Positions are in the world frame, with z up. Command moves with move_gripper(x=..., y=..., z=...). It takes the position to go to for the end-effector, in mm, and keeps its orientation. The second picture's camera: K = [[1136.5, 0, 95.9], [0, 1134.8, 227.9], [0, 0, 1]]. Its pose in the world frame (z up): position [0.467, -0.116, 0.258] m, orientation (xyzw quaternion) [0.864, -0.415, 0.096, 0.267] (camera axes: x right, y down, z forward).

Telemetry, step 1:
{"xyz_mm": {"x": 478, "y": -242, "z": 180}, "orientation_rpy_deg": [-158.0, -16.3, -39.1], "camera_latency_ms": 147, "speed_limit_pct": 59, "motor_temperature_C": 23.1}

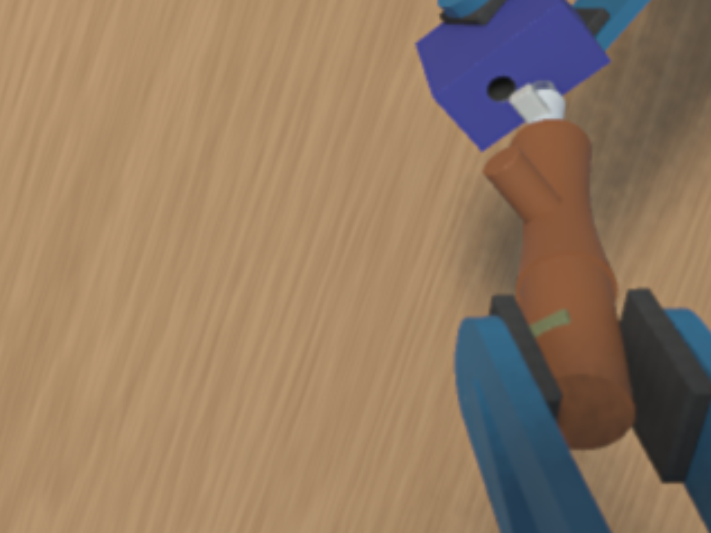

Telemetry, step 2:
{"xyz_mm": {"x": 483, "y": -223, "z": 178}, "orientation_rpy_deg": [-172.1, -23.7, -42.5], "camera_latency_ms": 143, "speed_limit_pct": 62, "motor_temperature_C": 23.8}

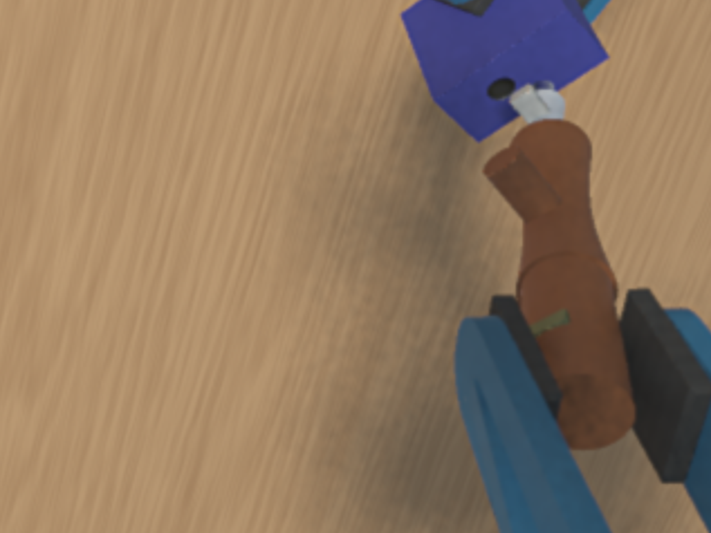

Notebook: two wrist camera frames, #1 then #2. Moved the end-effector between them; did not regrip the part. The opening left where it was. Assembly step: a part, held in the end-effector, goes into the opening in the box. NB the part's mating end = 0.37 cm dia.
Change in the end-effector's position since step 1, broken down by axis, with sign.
{"x": 5, "y": 19, "z": -2}
